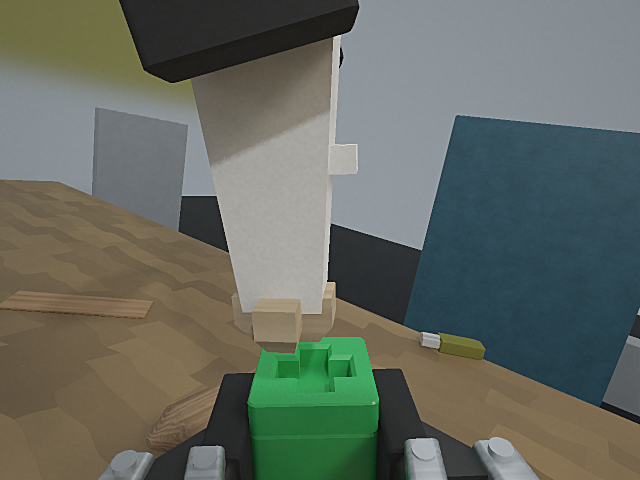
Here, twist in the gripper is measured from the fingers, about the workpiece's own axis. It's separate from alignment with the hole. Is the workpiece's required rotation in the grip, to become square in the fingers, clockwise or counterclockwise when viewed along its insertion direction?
Counterclockwise

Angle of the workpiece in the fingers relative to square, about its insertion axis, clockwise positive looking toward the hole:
+8.2°

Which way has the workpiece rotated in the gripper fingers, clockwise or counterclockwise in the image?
Clockwise

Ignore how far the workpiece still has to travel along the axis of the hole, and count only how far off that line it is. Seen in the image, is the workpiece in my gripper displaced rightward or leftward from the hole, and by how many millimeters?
Leftward, 5.3 mm

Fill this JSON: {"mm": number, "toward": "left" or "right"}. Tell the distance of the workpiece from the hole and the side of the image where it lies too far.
{"mm": 5.3, "toward": "left"}

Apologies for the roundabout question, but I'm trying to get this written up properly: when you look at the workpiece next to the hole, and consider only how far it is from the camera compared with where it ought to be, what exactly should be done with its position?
Move it farther from the camera

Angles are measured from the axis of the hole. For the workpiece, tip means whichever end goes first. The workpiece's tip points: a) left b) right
b

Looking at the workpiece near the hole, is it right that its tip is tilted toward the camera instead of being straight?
No

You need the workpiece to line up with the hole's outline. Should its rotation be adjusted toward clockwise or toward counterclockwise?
It should be adjusted toward counterclockwise.

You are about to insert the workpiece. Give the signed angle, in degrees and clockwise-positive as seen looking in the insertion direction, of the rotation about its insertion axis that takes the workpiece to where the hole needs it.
-8.2°

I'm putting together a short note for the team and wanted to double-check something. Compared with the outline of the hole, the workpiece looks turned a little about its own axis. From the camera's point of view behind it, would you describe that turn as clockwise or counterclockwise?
Clockwise
